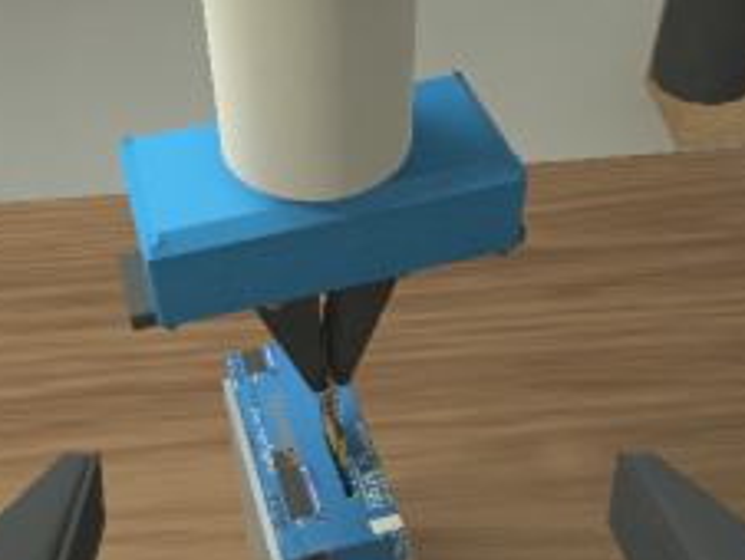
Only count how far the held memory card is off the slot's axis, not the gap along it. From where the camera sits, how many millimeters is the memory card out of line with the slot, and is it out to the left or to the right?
1.8 mm, to the left
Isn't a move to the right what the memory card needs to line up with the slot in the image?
Yes
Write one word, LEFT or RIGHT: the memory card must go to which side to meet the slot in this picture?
RIGHT
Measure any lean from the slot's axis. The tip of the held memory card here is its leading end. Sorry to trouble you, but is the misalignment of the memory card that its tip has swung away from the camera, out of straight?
No
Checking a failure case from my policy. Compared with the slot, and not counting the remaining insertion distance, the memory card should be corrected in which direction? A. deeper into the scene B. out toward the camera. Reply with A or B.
B
